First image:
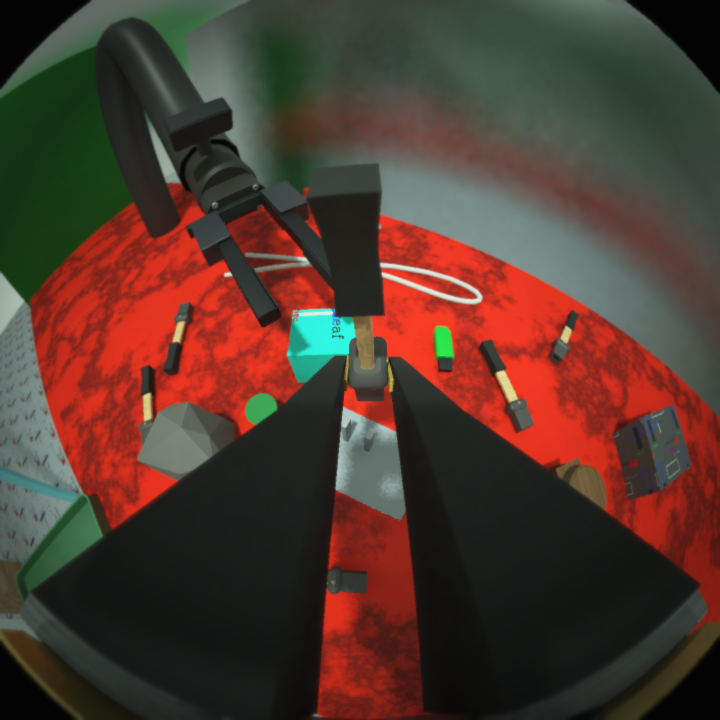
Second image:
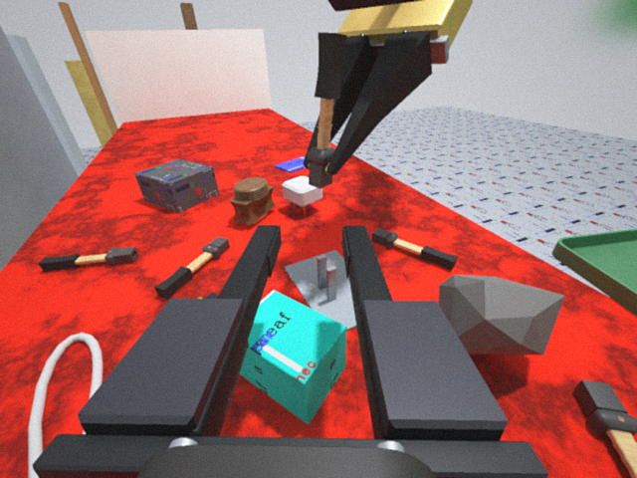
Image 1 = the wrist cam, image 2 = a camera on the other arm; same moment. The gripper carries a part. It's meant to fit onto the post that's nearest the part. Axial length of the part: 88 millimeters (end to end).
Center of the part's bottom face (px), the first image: [370, 385]
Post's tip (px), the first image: [370, 433]
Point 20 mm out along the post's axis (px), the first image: [371, 423]
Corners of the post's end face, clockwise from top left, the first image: [369, 427], [375, 429], [370, 440], [364, 437]
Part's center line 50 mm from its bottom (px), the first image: [362, 312]
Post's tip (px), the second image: [321, 256]
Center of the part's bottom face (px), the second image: [320, 184]
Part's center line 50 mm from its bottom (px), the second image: [326, 108]
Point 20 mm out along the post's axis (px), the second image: [320, 237]
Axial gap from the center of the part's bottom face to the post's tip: 66.7 mm
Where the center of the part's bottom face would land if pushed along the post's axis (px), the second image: [322, 258]
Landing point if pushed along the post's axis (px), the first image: [367, 431]

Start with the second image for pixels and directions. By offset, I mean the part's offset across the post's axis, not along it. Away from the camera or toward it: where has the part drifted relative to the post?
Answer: Toward it

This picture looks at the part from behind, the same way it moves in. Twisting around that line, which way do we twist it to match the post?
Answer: Clockwise.

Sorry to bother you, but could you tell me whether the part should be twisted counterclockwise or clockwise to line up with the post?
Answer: Clockwise

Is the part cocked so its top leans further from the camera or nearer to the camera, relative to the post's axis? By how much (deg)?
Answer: Further, 1 degree

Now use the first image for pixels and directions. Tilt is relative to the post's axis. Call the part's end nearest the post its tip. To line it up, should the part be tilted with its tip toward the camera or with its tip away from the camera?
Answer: Tilt it 5° with its tip toward the camera.

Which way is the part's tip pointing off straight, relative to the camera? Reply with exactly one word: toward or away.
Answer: away
